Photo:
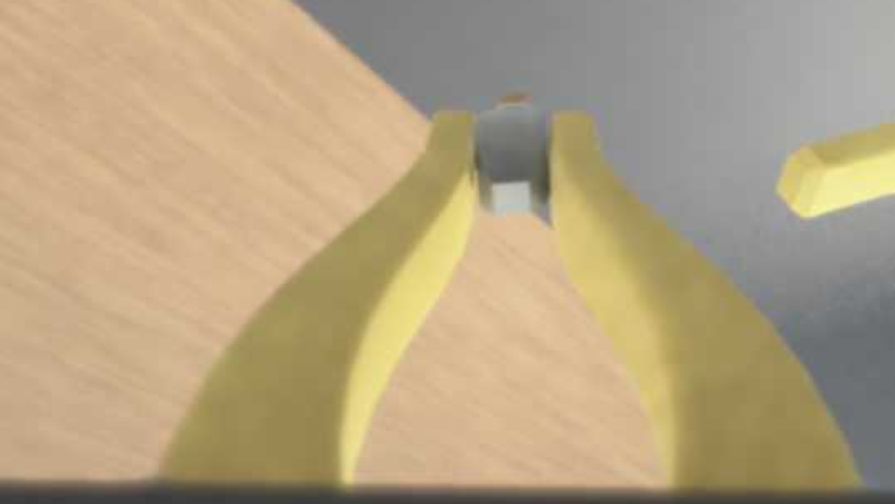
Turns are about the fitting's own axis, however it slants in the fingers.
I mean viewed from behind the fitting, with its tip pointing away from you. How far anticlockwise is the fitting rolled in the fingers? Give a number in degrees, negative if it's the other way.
5
